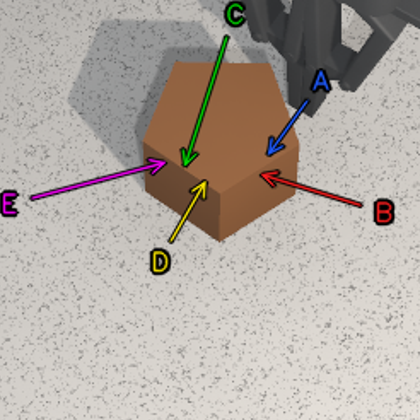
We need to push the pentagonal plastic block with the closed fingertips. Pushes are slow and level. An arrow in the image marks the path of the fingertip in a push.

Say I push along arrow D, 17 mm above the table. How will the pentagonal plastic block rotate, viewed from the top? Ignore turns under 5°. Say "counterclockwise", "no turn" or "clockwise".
no turn
